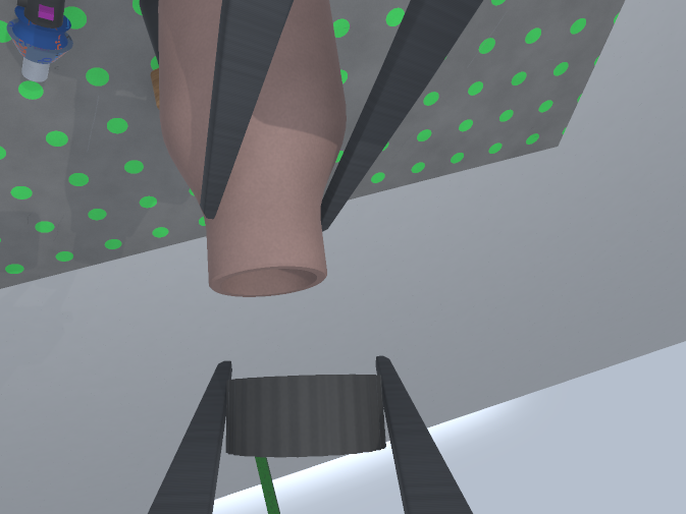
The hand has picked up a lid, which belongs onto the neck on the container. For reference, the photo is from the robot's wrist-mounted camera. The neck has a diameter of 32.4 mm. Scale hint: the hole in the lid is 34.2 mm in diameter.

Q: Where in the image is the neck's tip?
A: [269, 283]
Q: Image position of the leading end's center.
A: [304, 378]
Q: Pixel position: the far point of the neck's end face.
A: [271, 295]
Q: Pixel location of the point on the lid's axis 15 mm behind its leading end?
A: [306, 441]
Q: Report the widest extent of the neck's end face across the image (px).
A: 114 px
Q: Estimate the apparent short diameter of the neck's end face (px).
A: 29 px
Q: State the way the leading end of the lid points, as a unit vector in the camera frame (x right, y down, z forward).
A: [-0.03, -0.95, 0.32]
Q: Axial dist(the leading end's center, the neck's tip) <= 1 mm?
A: no
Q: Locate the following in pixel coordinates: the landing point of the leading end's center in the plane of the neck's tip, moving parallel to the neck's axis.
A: [293, 279]
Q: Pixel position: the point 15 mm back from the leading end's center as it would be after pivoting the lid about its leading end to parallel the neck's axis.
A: [310, 441]
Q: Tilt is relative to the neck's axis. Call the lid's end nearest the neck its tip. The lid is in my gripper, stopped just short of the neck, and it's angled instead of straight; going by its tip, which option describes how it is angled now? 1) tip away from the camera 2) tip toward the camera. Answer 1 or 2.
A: 2
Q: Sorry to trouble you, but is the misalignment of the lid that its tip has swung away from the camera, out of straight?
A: No
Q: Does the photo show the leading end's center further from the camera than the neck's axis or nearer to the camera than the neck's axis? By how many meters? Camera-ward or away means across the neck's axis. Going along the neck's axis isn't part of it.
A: nearer, 0.0011 m
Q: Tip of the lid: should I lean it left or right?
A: Left.
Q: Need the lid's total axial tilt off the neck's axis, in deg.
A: 5 degrees
